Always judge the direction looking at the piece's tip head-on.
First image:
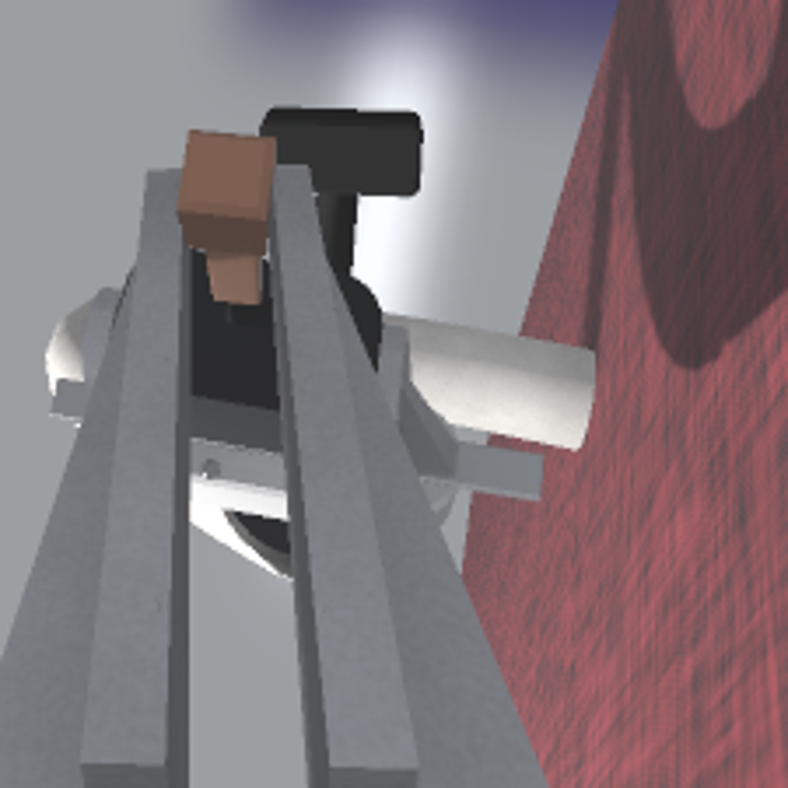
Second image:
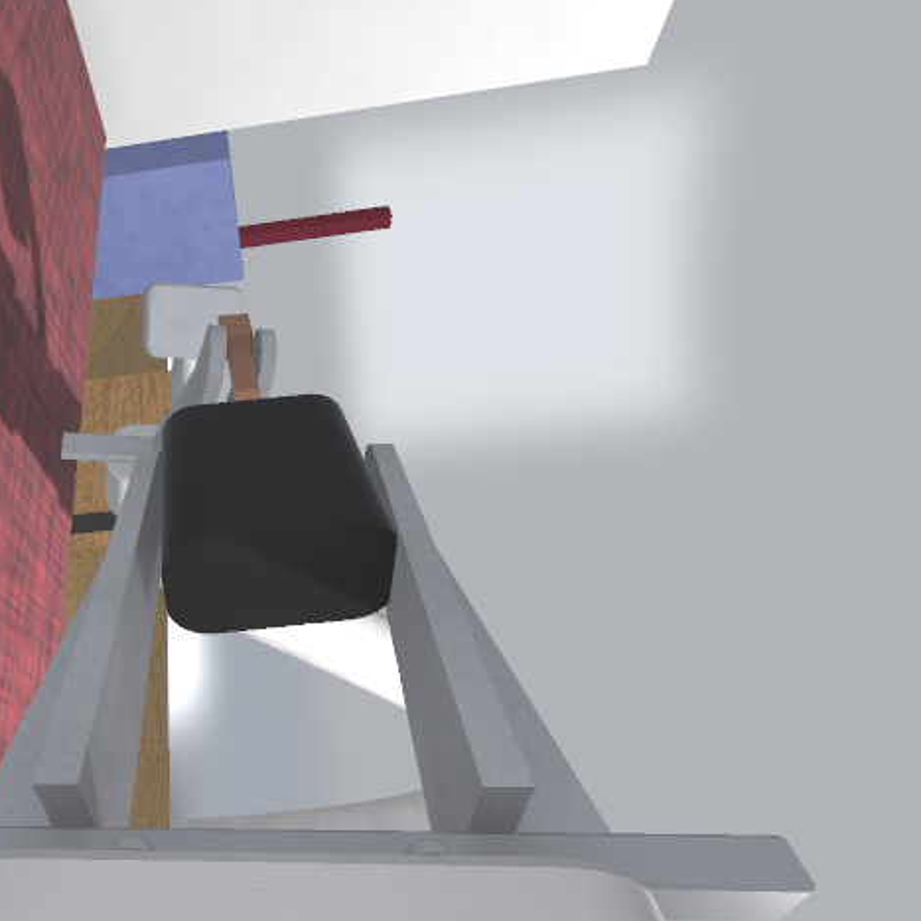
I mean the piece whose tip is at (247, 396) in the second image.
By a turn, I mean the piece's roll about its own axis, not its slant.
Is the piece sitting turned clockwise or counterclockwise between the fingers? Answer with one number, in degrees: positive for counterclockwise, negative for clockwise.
+9
